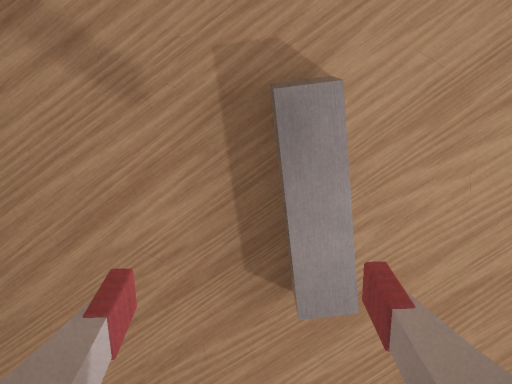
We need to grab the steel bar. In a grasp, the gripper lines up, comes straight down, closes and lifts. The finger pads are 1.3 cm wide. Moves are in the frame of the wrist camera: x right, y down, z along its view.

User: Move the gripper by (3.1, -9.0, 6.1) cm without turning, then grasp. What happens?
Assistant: It swings in the fingers, since they grip too far from its center of mass.
